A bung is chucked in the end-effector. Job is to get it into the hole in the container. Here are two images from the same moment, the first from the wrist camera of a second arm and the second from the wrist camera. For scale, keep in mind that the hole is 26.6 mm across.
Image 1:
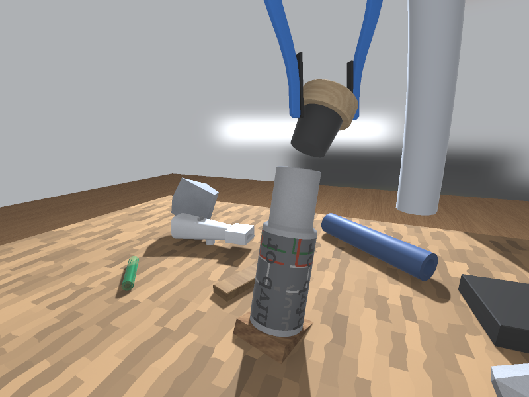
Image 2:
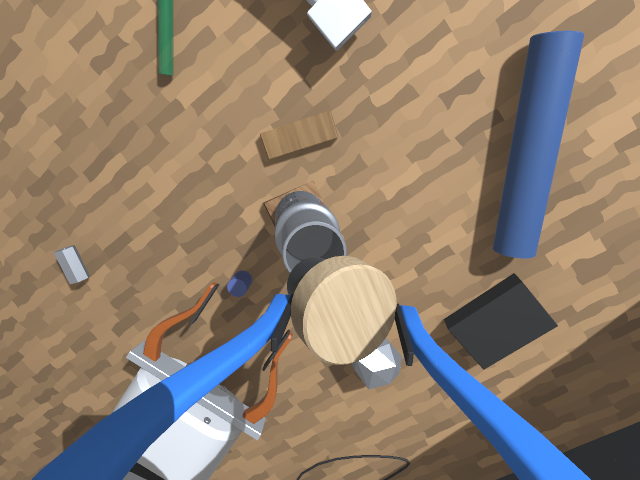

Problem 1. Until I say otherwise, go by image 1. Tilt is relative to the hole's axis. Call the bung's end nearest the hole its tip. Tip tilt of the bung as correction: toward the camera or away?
As correction, the tip should be tilted 10° away from the camera.

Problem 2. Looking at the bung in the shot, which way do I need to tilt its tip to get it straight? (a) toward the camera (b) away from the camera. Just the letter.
b

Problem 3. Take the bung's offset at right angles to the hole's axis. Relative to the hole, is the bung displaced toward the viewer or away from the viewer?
Toward the viewer

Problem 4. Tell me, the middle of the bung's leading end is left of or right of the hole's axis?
Right

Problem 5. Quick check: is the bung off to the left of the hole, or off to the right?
It's off to the right.

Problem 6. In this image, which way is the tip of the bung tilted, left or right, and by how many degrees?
Left, 15 degrees

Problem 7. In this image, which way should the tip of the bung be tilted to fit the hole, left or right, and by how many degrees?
Right, 15 degrees

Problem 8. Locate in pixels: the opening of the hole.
[298, 169]

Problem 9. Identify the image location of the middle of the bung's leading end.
[307, 149]

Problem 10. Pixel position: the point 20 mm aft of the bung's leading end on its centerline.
[319, 120]

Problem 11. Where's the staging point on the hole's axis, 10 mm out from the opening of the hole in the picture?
[300, 154]

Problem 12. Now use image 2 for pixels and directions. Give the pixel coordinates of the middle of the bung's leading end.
[312, 282]

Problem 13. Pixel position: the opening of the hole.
[315, 253]

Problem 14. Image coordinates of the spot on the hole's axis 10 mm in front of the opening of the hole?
[317, 259]

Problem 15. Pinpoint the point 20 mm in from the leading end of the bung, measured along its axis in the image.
[332, 299]

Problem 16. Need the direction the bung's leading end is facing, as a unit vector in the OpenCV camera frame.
[-0.41, -0.22, 0.88]

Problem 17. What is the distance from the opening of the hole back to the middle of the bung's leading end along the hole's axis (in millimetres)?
12.6

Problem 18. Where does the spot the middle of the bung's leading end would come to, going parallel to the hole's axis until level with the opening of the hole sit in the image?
[309, 273]

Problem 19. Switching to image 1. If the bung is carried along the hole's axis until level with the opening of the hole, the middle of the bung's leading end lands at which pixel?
[304, 169]

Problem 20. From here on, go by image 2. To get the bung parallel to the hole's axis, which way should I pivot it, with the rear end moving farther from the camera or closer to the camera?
Closer

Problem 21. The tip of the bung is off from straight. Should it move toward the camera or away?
away
